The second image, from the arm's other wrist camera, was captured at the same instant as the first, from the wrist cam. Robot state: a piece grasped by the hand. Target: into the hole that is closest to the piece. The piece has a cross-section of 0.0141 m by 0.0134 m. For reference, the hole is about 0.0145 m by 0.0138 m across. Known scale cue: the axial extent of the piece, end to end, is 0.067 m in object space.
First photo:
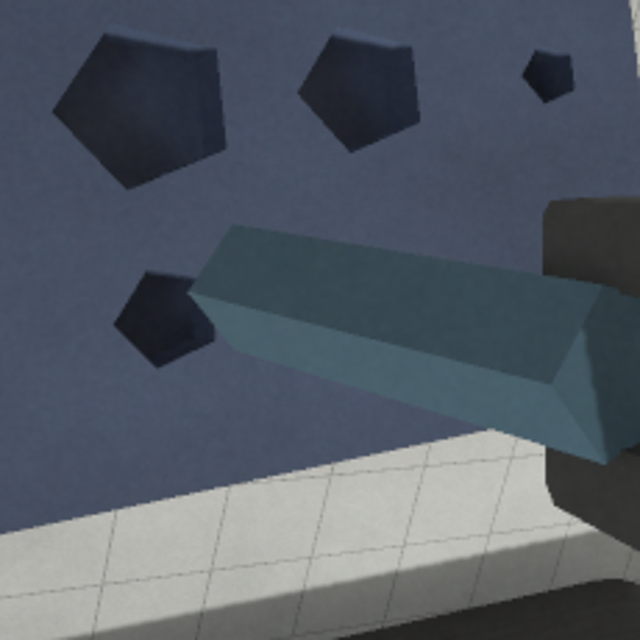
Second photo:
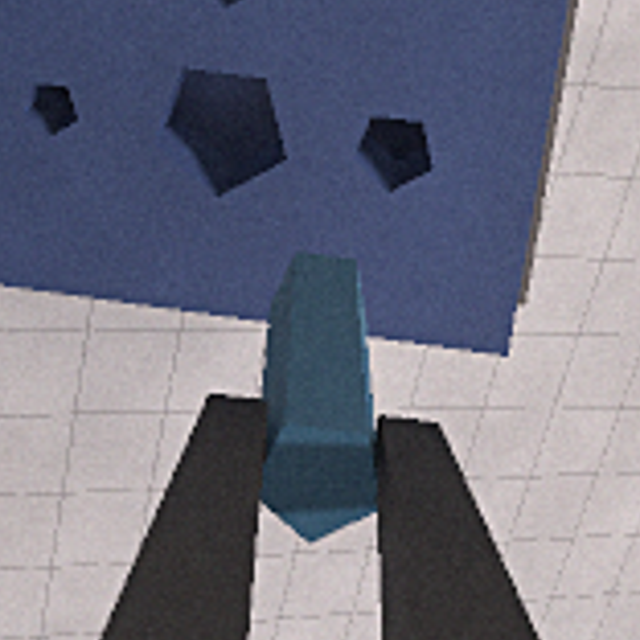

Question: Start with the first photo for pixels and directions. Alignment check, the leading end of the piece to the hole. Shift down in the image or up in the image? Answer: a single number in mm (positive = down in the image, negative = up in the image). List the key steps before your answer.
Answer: Tip at [252, 284], hole at [169, 316]
Gap along the axis ≈ 55.0 mm
Pushed straight in, it lands at [159, 284]
Its miss has a component of 32.0 px up in the image
Scale that way ≈ 6.99 px/mm
Offset = 32.0 / 6.99 = 4.6 mm
Answer: 4.6

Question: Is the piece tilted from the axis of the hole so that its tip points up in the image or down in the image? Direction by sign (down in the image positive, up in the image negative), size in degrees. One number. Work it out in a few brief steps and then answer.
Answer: Tip at [252, 284]
50 mm back along its center line: [504, 342]
If it were straight, that would be at [398, 284]
The difference has a component of 59.5 px down in the image
At about 11.78 px/mm, that's 59.5 / 11.78 = 5.1 mm
Its back end leans asin(5.1 / 50) = 6° that way, so its tip points up in the image
Answer: -6
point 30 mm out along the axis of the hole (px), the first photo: [215, 320]
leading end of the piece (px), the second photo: [320, 295]
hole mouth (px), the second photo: [393, 152]
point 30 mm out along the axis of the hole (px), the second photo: [373, 223]
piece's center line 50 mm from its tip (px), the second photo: [319, 421]
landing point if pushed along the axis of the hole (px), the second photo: [366, 153]
